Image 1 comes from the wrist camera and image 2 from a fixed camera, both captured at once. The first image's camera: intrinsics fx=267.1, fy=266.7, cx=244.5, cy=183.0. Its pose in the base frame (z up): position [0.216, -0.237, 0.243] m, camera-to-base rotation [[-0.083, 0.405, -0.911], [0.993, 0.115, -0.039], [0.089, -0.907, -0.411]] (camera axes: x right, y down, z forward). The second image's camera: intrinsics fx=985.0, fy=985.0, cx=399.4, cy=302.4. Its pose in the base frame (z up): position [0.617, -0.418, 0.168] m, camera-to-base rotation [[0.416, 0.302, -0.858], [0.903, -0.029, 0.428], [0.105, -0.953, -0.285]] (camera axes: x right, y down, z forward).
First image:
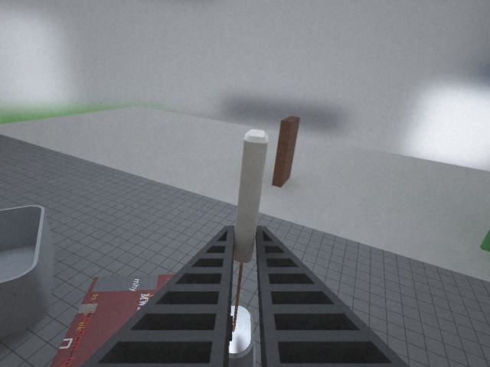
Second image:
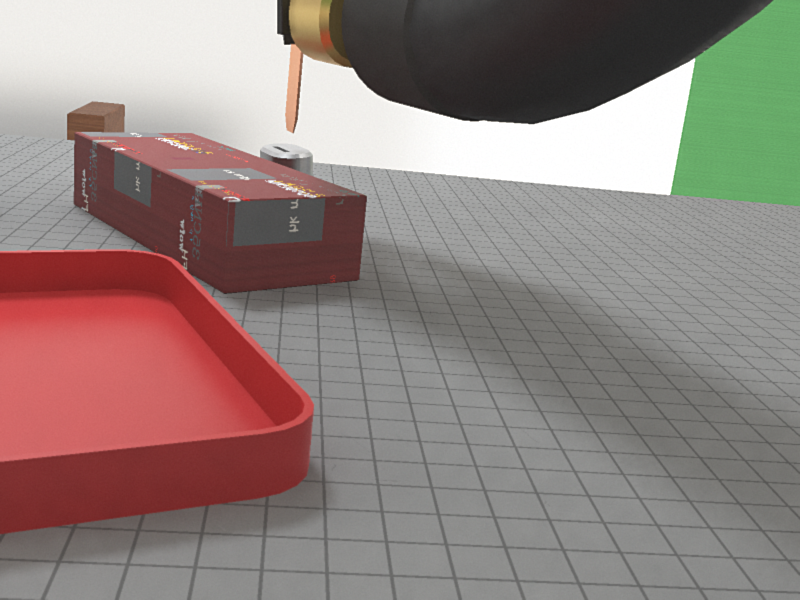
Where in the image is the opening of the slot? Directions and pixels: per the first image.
(230, 327)

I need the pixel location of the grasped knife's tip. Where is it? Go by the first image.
(234, 324)

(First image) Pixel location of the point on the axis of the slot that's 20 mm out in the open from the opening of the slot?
(229, 305)

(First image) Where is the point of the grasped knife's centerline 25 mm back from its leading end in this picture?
(238, 294)

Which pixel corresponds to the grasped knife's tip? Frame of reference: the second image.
(290, 131)

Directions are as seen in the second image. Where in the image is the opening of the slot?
(281, 149)

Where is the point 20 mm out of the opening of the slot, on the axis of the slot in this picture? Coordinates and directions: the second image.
(280, 112)

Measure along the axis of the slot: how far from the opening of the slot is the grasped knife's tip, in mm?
10.3 mm

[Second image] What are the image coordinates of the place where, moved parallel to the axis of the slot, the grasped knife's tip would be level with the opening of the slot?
(290, 150)

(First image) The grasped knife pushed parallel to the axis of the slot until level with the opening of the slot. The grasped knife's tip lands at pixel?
(234, 335)

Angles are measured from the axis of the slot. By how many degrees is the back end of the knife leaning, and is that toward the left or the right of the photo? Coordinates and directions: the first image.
6°, toward the right.

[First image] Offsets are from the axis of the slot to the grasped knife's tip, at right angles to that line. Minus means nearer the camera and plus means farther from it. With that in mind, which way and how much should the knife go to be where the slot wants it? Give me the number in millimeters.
+5.6 mm

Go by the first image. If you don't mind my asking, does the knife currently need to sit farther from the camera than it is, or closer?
farther

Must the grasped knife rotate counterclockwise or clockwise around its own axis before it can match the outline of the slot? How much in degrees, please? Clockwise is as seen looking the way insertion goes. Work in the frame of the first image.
4° counterclockwise

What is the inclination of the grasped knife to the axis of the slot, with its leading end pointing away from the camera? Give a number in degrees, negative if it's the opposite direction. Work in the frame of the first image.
+1

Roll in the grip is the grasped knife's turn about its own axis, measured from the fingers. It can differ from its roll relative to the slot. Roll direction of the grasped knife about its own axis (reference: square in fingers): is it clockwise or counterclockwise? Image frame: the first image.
Clockwise

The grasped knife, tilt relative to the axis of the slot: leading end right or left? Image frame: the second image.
Left
